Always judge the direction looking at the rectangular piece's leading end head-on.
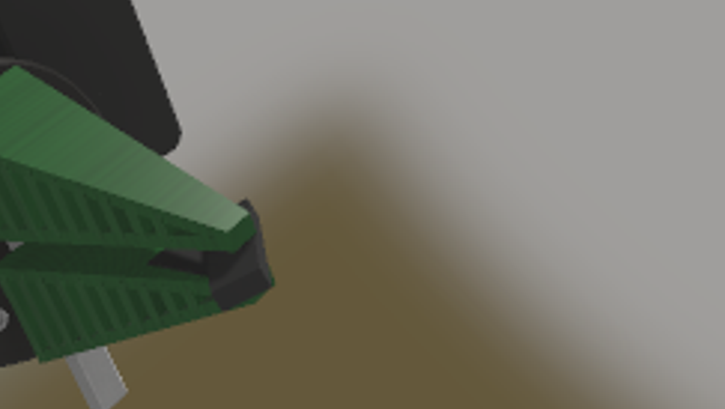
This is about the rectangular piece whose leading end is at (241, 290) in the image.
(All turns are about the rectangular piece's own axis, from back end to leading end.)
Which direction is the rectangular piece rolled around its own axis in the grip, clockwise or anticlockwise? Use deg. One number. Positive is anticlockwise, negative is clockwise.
10.4
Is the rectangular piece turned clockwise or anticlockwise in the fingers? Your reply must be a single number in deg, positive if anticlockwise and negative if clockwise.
10.4
